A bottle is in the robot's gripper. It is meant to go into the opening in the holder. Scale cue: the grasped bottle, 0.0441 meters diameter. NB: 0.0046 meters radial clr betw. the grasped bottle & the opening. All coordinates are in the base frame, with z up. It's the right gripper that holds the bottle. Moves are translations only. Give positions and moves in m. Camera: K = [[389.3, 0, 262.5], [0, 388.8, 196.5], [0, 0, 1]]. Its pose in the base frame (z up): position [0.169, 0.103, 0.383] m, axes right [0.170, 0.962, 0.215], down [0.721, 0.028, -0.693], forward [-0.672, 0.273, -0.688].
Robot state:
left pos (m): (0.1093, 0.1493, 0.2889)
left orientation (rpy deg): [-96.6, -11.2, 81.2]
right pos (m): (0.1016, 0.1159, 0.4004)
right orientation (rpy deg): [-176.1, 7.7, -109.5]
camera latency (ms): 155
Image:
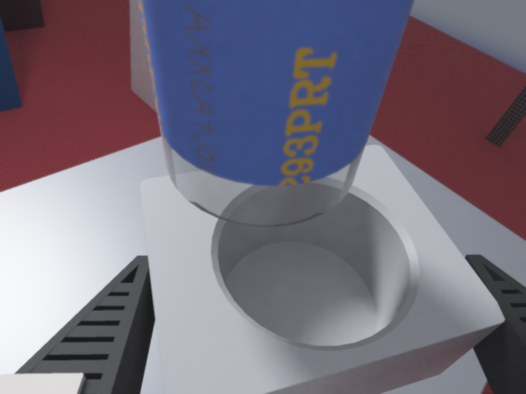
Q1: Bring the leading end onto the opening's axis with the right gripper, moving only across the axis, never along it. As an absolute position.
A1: (0.1114, 0.1308, 0.4025)

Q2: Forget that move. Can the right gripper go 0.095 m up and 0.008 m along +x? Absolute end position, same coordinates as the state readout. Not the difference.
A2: (0.1096, 0.1159, 0.4954)
